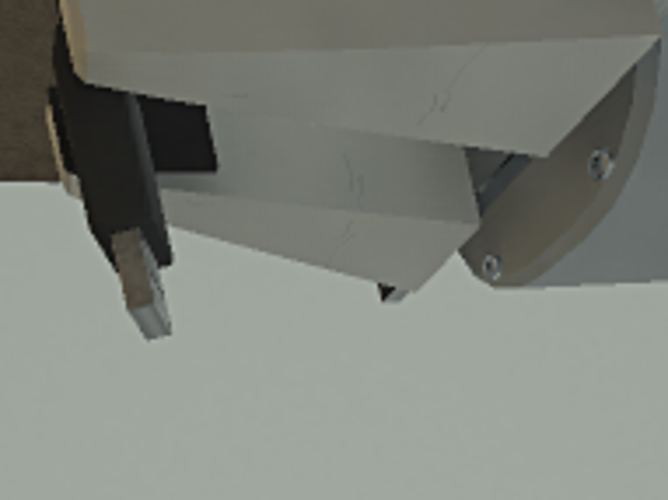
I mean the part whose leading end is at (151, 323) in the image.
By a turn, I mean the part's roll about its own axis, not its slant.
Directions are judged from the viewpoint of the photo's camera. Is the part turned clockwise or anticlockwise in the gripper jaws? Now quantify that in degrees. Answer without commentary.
24° anticlockwise
